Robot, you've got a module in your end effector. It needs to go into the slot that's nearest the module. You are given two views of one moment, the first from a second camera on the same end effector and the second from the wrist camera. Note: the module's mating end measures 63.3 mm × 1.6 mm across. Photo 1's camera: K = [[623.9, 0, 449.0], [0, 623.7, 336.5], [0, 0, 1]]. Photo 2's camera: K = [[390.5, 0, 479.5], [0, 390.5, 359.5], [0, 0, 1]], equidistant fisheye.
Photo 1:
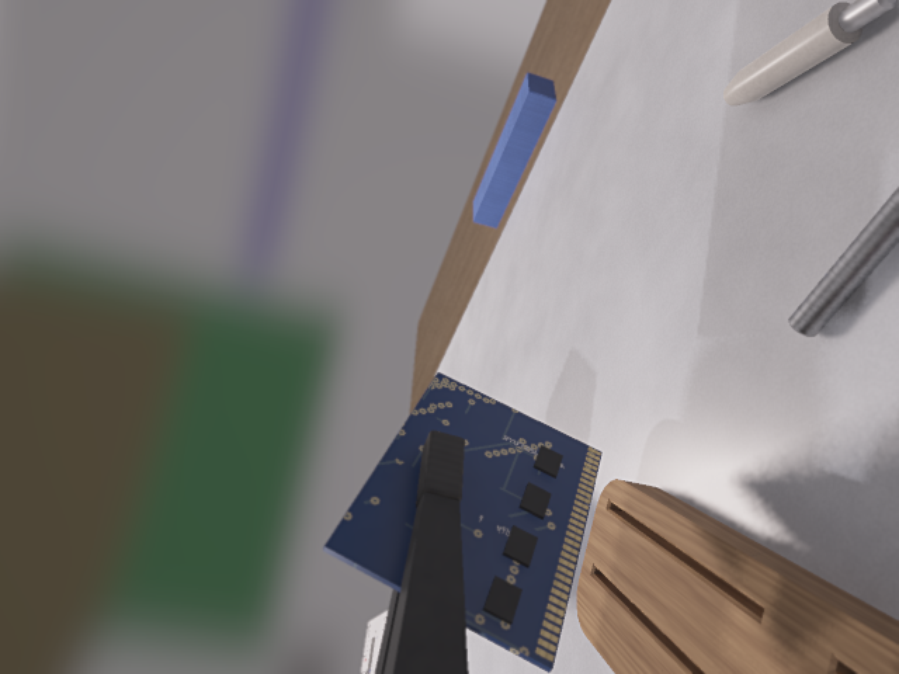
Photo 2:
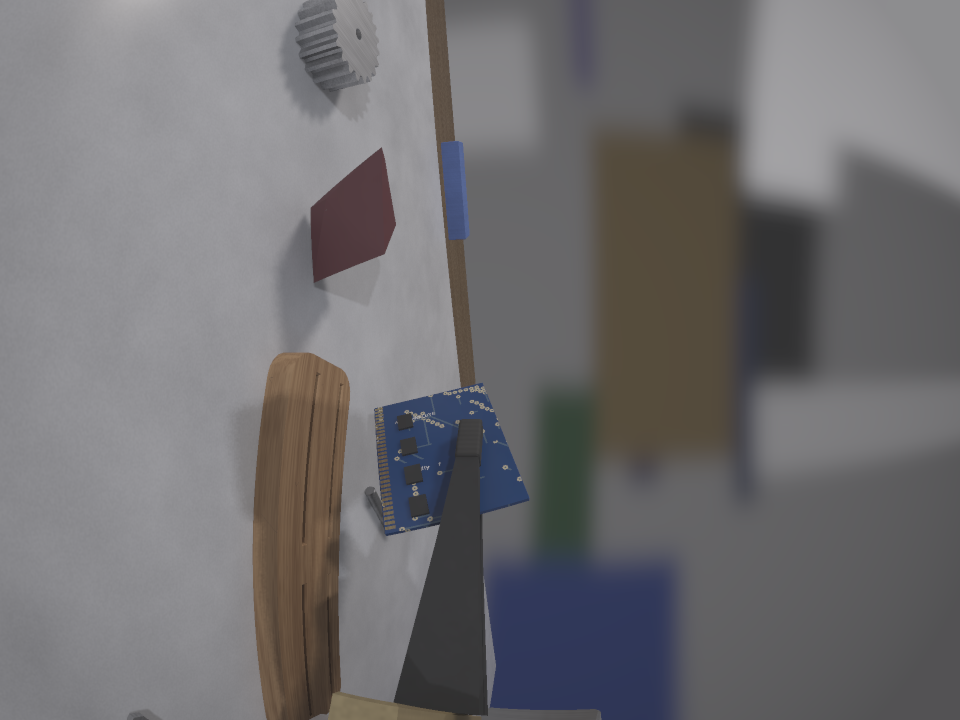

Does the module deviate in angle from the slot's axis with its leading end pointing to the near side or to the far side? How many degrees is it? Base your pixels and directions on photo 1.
Near side, 14°
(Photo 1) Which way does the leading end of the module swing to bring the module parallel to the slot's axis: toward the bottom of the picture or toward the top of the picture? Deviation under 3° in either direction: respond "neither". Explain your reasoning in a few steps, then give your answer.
Leading end at [580, 543]
30 mm back along its center line: [463, 483]
If it were straight, that would be at [456, 521]
The difference has a component of 39.3 px toward the top of the picture
At about 4.54 px/mm, that's 39.3 / 4.54 = 8.7 mm
Its back end leans asin(8.7 / 30) = 17° that way, so its leading end points toward the bottom of the picture
So: Up
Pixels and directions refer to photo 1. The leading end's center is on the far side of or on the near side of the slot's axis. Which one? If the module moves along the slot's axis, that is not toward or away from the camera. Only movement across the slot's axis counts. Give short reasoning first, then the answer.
Photo 1: leading end at [580, 543], slot at [668, 547]
Photo 2: leading end at [378, 464], slot at [334, 461]
Let g be the gap along the axis, d the offset away from photo 1's camera, and s the offset downward in photo 1
s ≈ 2.6 mm
In photo 1 it looks 18.7 mm out along the axis: 0.84 g + 0.55 d - 0.01 s = 18.7
In photo 2 it looks -0.9 mm across the axis (down is positive): -0.95 d + 0.31 s = -0.9
Solving: g = 21.1 mm, d = 1.8 mm
So: Far side
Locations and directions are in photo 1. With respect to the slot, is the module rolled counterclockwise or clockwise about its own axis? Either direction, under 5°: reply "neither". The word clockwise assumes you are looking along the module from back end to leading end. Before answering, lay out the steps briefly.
Across its leading end, its midline runs from [552, 666] to [600, 456]
Matched to the slot, that would run from [599, 590] to [568, 513]
So it's rolled about 37° clockwise
So: Clockwise
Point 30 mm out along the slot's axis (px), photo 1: [550, 526]
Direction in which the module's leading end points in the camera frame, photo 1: [0.89, 0.43, -0.11]
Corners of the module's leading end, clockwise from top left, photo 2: [374, 410], [375, 412], [385, 533], [384, 531]
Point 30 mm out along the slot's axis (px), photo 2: [401, 468]
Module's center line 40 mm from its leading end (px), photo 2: [479, 440]
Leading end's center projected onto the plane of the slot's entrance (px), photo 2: [330, 458]
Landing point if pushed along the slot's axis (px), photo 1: [662, 558]
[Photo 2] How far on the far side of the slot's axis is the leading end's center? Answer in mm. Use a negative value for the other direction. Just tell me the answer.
-3.0
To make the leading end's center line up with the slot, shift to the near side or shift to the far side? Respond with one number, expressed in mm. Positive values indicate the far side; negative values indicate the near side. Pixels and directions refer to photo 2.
+3.0
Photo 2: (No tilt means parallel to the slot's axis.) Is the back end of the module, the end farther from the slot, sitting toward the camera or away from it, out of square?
Away from it
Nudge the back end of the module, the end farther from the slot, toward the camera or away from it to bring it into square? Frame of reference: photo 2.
Toward the camera
